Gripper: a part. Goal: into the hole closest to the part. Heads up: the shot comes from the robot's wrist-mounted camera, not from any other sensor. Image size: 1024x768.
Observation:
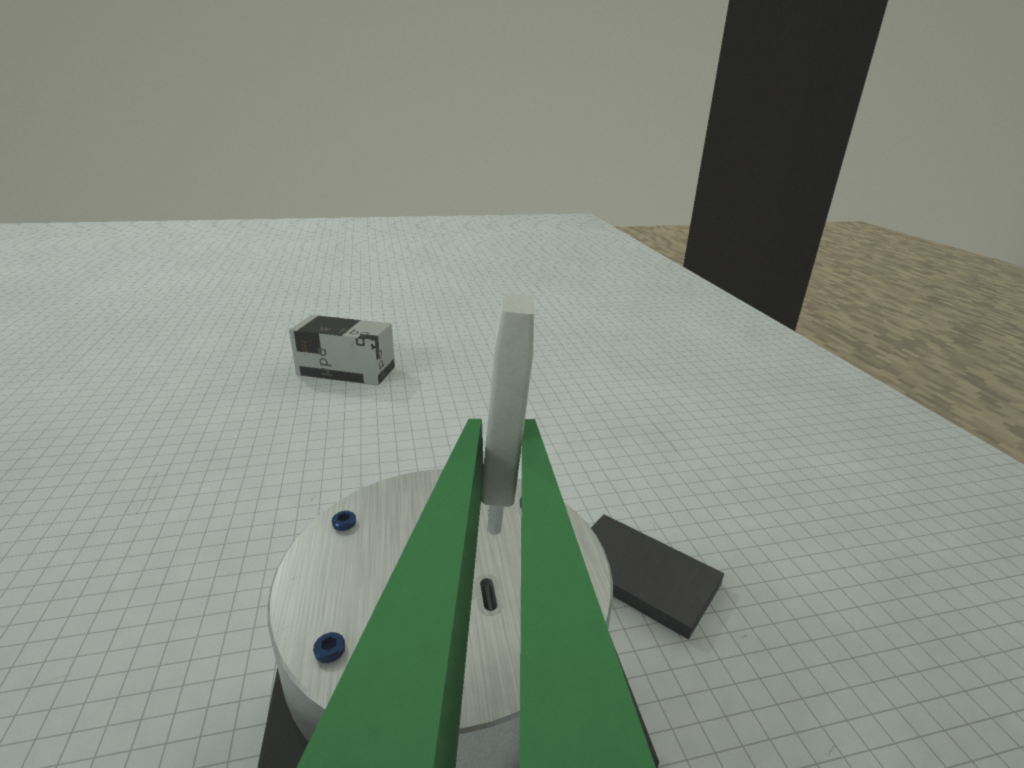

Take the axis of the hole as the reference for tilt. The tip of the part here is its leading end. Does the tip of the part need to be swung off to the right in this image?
Yes.
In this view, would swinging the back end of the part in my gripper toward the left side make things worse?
No
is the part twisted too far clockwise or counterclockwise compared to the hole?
clockwise
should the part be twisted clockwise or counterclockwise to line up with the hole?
counterclockwise
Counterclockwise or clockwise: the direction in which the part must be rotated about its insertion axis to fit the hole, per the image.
counterclockwise
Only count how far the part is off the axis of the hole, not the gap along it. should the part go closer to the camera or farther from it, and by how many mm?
farther from the camera, 4.7 mm
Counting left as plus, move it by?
0.9 mm
